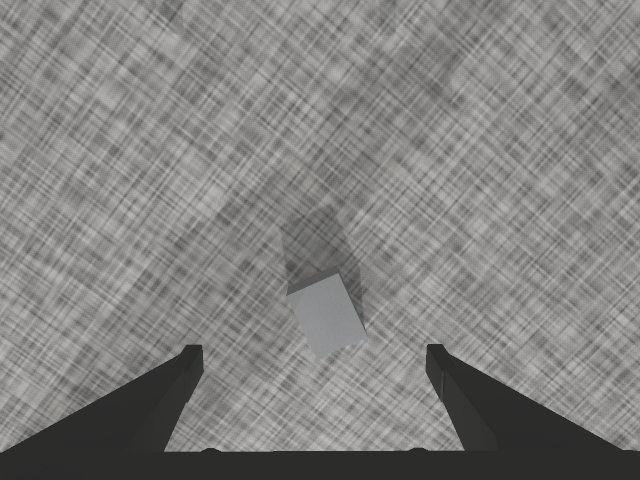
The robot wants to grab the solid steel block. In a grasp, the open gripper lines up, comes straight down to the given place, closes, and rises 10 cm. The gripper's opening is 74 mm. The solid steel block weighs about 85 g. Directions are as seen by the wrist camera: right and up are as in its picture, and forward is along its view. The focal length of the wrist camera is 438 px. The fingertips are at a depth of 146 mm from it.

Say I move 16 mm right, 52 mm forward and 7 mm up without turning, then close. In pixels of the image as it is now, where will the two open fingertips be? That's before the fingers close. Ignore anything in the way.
(269, 311) and (432, 311)

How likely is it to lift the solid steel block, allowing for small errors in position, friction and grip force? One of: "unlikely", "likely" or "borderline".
likely
